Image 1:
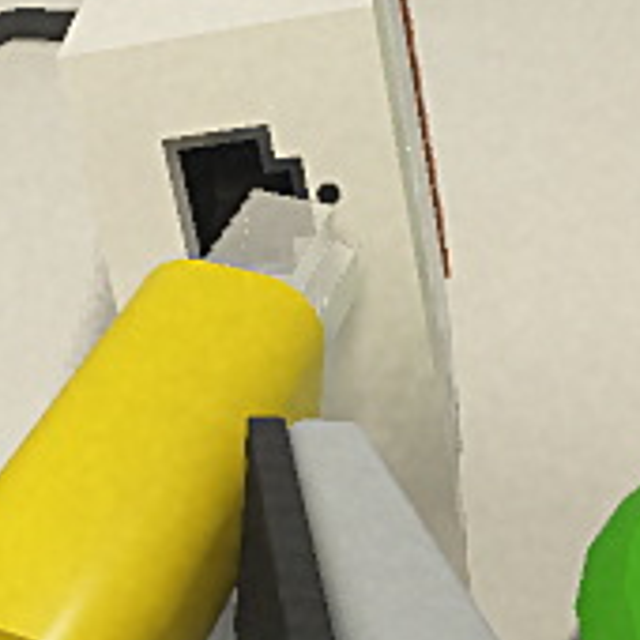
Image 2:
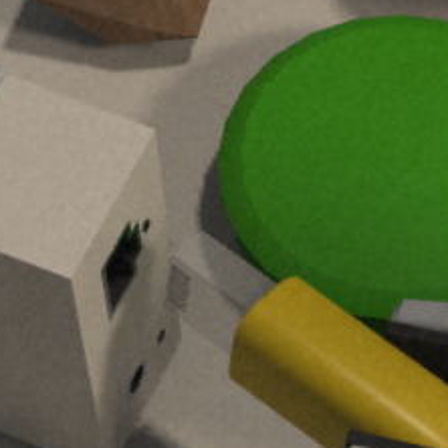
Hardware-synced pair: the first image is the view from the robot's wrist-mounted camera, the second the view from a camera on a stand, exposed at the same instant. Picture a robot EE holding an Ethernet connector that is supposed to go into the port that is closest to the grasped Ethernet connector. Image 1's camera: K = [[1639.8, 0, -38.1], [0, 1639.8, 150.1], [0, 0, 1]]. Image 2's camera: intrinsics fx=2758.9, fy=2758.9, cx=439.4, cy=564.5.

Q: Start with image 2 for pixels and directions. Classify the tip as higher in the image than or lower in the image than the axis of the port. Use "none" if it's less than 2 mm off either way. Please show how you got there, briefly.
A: Tip at (181, 268), port at (119, 271)
Gap along the axis ≈ 7.2 mm
Pushed straight in, it lands at (136, 250)
Its miss has a component of 25.5 px up in the image
Scale that way ≈ 6.99 px/mm
Offset = 25.5 / 6.99 = 3.6 mm
Answer: Higher
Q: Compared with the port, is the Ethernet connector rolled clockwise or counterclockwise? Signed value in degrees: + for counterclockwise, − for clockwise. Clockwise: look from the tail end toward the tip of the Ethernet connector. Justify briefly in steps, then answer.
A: Across its tip, its midline runs from (161, 284) to (201, 252)
Matched to the port, that would run from (161, 288) to (201, 247)
So it's rolled about 14° clockwise
Answer: -14
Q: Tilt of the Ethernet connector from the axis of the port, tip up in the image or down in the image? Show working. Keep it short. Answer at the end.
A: Tip at (181, 268)
30 mm back along its center line: (342, 385)
If it were straight, that would be at (372, 340)
The difference has a component of 52.5 px down in the image
At about 7.07 px/mm, that's 52.5 / 7.07 = 7.4 mm
Its tail end leans asin(7.4 / 30) = 14° that way, so its tip points up in the image
Answer: Up
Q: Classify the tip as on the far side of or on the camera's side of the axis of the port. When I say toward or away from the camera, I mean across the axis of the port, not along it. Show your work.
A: Image 2: tip at (181, 268), port at (119, 271)
Image 1: tip at (291, 257), port at (230, 206)
Let g be the gap along the axis, d the offset away from image 2's camera, and s the offset downward in image 2
s ≈ -3.7 mm
In image 2 it looks 8.2 mm out along the axis: 0.96 g + 0.29 d = 8.2
In image 1 it looks 5.6 mm across the axis (right is positive): 0.73 d - 0.69 s = 5.6
Solving: g = 7.3 mm, d = 4.2 mm
Answer: Far side
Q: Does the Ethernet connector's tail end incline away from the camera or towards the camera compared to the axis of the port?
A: Towards
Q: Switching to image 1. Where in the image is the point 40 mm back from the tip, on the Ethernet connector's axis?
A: (99, 563)
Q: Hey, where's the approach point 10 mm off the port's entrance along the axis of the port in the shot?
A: (221, 258)
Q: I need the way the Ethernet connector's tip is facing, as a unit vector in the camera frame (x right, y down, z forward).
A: [0.46, -0.43, 0.77]
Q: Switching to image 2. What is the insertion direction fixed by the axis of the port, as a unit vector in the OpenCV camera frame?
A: [-0.92, -0.36, 0.15]
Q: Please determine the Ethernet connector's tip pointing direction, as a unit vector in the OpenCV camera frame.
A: [-0.78, -0.58, 0.24]
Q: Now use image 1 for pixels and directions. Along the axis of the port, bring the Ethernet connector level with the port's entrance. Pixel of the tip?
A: (294, 219)
